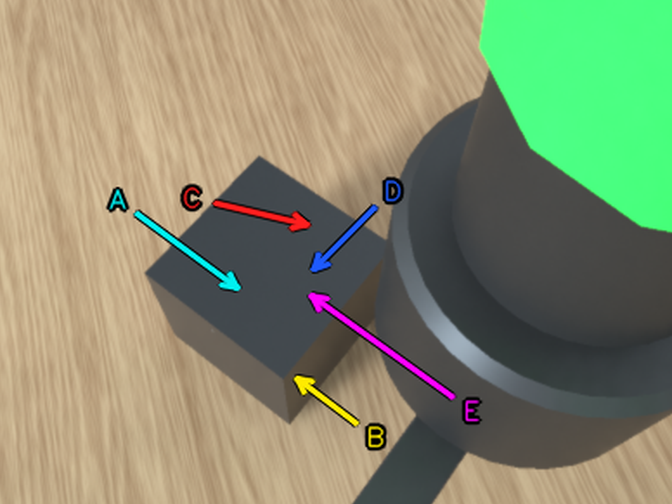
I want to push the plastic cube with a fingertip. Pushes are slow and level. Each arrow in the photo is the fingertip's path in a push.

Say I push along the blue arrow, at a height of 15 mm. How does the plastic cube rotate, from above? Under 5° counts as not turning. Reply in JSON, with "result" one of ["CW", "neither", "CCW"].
{"result": "neither"}
